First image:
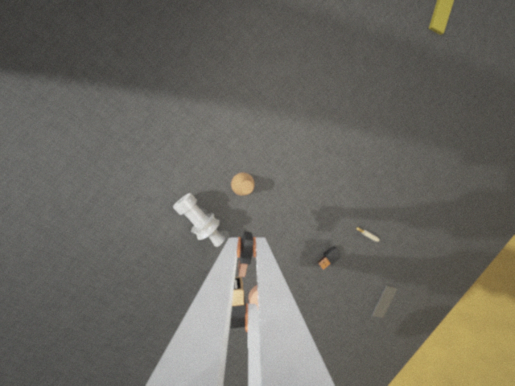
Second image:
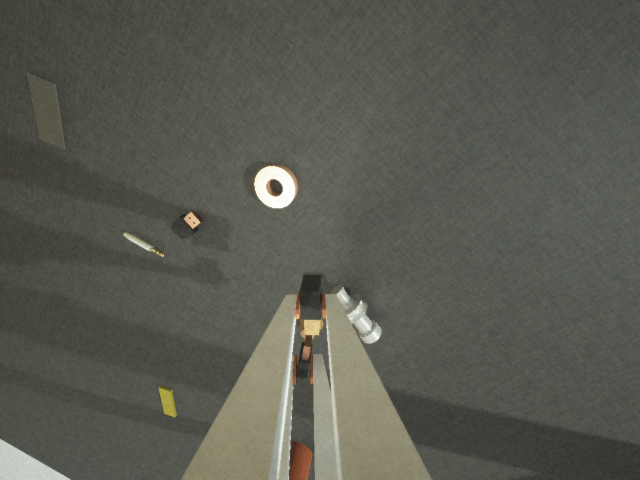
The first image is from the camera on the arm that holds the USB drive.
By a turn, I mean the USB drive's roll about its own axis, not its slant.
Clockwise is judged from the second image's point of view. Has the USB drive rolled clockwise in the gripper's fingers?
yes
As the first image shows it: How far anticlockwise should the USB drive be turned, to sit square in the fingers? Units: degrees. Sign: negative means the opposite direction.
-7
